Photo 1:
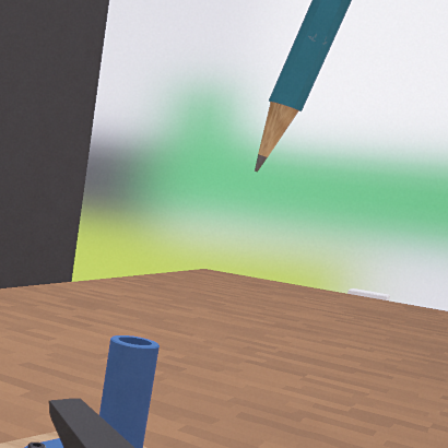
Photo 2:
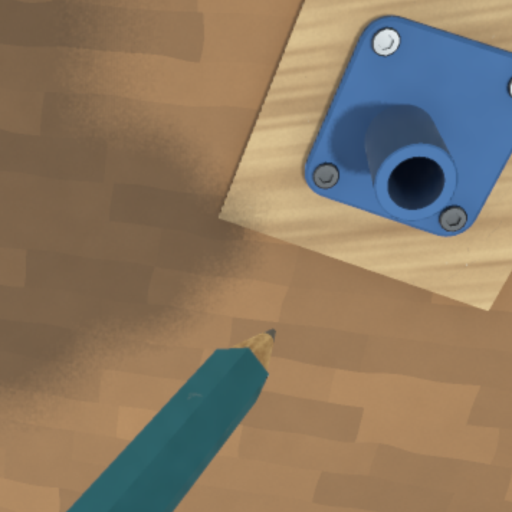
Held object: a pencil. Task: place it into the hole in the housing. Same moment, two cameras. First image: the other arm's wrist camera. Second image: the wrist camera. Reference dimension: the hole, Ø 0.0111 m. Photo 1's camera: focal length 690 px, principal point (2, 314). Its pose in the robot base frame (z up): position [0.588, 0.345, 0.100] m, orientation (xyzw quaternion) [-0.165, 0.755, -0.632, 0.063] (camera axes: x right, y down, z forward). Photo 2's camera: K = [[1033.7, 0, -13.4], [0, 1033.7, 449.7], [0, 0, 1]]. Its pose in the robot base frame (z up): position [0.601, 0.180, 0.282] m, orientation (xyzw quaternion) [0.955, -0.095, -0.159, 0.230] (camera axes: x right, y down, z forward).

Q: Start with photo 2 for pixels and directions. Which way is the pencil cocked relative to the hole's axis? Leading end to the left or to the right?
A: Right

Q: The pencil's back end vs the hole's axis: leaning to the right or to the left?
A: Left

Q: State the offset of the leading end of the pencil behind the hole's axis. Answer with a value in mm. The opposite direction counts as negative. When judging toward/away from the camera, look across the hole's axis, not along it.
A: 4.9

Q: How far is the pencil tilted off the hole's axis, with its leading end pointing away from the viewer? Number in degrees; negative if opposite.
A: 4

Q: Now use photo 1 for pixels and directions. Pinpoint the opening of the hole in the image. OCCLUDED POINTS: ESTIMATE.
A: (135, 341)

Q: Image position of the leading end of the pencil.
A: (255, 171)

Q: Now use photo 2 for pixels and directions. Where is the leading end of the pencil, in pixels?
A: (272, 331)

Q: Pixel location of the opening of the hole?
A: (415, 183)

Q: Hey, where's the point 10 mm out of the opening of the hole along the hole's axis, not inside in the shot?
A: (420, 196)

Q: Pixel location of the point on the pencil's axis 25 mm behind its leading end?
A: (227, 386)

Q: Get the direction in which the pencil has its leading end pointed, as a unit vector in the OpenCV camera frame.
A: [0.49, -0.42, 0.76]

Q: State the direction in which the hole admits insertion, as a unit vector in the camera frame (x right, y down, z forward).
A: [0.26, -0.47, 0.84]

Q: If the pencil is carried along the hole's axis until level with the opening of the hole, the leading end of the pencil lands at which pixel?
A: (280, 231)

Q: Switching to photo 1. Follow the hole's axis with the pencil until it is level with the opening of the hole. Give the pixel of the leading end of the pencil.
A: (222, 353)
